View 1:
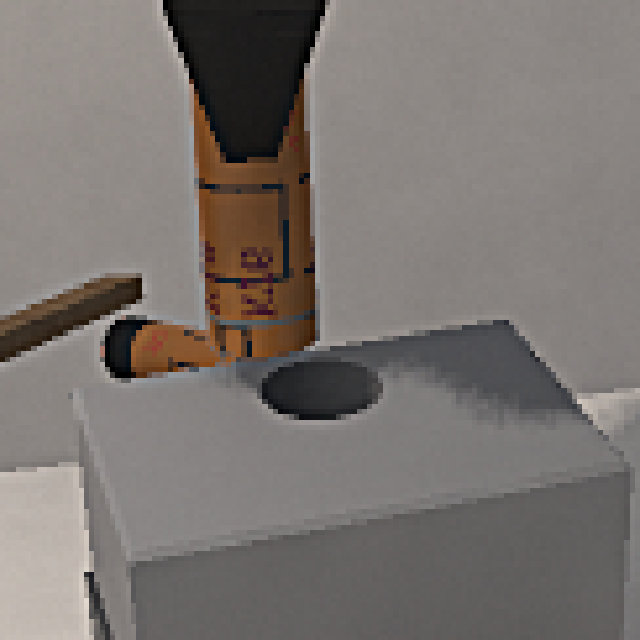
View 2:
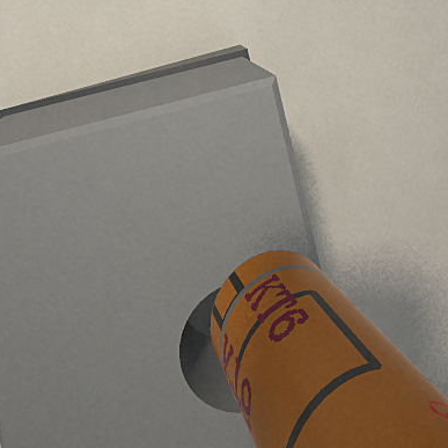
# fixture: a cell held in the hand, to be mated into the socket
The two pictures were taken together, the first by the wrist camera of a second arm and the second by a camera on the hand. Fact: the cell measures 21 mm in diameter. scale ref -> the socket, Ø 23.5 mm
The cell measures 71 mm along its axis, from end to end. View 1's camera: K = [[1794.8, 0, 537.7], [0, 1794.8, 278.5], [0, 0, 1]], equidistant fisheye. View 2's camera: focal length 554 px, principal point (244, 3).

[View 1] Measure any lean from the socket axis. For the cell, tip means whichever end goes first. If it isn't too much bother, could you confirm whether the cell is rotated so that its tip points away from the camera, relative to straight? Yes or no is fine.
No
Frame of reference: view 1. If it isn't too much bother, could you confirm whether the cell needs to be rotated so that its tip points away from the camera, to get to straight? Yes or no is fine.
Yes
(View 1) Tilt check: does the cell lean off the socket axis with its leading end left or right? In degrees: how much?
Right, 0.9°
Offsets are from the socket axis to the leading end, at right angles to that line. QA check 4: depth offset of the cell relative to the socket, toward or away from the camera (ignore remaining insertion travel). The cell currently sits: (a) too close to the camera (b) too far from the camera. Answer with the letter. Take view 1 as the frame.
b
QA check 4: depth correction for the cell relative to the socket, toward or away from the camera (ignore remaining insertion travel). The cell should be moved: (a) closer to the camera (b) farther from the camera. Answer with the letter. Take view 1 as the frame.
a
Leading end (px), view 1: (263, 340)
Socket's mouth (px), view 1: (320, 388)
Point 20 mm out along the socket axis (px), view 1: (317, 294)
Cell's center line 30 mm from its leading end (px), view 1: (253, 186)
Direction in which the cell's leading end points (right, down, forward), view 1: [0.01, 0.95, 0.30]
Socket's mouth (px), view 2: (245, 346)
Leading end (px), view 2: (272, 314)
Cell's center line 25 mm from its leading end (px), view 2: (342, 419)
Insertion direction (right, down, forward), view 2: [-0.14, 0.01, 0.99]
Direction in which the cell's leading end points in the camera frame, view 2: [-0.29, 0.03, 0.96]
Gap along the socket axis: 9.2 mm
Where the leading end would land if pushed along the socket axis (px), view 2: (262, 286)
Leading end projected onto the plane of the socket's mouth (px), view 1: (265, 383)
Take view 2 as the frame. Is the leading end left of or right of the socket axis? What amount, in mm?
Right, 5.9 mm
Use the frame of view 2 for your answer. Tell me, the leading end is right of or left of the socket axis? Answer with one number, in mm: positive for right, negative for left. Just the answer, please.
5.9
